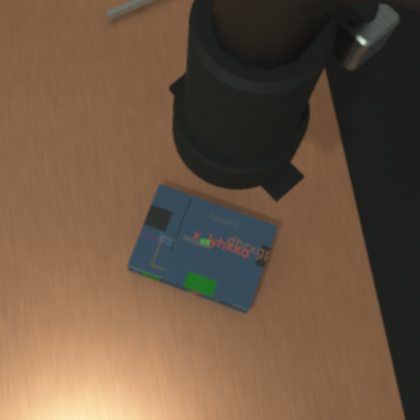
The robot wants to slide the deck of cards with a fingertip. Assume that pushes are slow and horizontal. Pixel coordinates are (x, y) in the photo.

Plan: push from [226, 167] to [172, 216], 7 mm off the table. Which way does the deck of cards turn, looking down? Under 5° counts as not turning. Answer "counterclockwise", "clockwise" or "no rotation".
counterclockwise
